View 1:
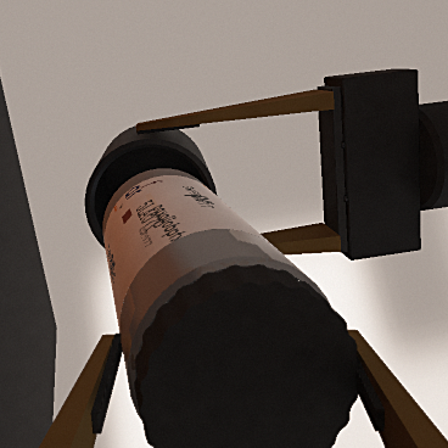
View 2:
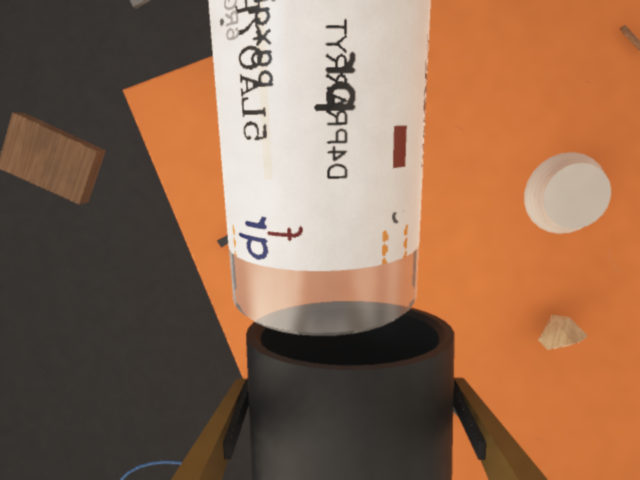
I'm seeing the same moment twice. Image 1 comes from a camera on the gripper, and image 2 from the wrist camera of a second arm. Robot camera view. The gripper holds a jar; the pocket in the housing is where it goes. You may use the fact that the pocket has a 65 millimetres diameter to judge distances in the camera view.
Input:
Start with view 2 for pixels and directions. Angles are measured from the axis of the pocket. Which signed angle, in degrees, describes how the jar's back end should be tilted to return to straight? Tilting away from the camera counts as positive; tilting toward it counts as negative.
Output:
+9°

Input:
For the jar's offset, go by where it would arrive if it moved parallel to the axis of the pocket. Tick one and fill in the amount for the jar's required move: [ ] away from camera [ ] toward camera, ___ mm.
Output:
Away from camera, 4.9 mm

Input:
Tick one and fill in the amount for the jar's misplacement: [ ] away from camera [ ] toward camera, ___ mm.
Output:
Toward camera, 4.9 mm

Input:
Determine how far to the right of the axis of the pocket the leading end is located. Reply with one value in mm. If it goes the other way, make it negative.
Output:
-8.5

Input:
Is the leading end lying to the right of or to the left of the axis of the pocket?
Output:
Left

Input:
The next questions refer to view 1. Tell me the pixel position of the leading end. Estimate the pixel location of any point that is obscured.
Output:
(161, 225)

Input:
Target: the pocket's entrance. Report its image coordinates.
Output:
(151, 204)

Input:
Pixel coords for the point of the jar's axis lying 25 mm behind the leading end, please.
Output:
(169, 240)

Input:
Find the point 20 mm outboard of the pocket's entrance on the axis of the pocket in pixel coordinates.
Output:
(150, 214)

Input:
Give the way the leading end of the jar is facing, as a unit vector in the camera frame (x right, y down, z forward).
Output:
[-0.18, -0.16, 0.97]

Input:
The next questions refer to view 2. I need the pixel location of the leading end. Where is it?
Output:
(324, 294)

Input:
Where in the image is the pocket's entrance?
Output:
(348, 327)

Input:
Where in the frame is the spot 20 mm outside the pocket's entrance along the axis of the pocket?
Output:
(347, 274)

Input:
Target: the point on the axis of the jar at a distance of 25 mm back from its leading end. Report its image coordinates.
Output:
(323, 226)

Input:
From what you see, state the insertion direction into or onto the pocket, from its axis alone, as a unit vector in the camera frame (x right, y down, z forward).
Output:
[0.02, 0.99, 0.12]

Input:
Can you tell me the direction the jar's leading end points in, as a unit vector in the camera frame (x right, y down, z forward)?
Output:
[0.02, 0.96, 0.28]

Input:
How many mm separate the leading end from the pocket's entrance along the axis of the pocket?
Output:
13.8 mm

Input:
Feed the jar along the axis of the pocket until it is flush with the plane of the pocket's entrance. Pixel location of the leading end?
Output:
(325, 331)

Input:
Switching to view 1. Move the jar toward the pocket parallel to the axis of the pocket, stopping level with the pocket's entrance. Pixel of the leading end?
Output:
(161, 217)
